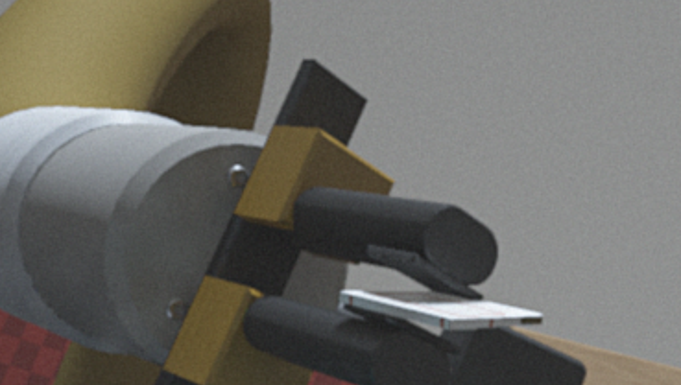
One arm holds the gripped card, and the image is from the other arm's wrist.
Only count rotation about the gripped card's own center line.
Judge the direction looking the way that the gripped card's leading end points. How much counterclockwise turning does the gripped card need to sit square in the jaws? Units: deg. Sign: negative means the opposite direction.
23
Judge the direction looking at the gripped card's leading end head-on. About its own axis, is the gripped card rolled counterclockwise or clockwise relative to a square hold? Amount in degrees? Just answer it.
23° counterclockwise
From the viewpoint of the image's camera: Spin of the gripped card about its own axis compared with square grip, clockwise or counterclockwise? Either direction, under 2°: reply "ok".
Counterclockwise
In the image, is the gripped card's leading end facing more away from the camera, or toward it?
Toward
